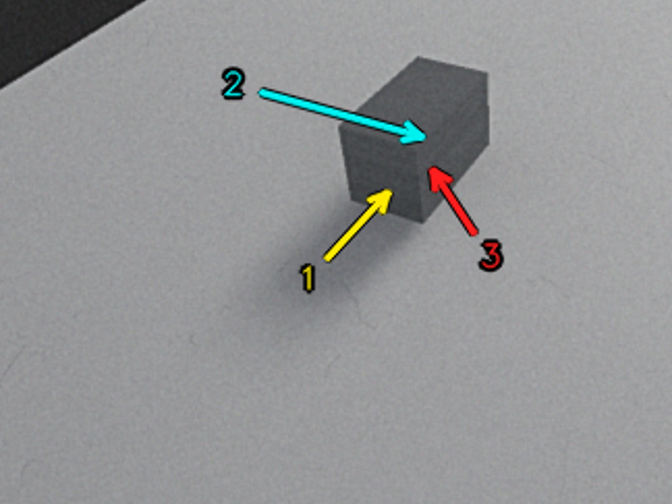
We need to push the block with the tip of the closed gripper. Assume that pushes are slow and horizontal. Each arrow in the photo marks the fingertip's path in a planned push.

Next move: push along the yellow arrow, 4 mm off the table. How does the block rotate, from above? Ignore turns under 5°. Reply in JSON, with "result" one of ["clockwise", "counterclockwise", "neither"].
{"result": "neither"}
